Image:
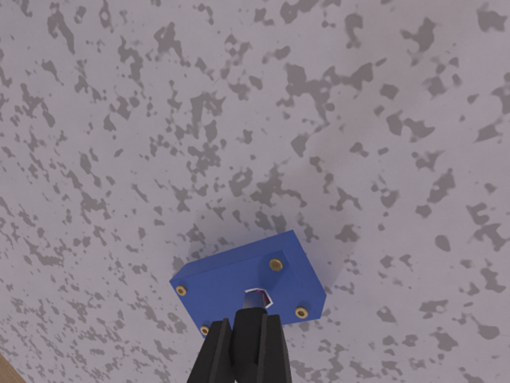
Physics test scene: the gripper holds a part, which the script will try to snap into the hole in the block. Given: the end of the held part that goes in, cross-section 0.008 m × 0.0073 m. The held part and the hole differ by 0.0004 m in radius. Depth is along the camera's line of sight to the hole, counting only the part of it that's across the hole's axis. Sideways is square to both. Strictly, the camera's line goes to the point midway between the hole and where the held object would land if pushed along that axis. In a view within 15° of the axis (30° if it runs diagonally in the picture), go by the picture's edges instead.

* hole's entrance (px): [259, 298]
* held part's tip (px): [256, 299]
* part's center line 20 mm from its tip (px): [251, 336]
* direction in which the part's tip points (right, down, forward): [0.08, -0.38, 0.92]
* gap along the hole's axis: 3.5 mm
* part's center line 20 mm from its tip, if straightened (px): [236, 334]
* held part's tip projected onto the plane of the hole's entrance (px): [258, 293]
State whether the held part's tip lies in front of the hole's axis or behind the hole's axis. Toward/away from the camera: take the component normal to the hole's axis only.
in front
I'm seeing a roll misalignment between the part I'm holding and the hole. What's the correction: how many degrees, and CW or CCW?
17° CCW
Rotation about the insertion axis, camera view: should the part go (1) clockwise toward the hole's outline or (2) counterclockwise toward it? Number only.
2
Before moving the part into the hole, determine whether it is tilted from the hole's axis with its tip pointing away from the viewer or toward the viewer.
away
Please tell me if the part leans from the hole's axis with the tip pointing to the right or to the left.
left
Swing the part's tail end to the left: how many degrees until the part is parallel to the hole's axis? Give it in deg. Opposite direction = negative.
14
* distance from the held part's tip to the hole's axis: 2.3 mm
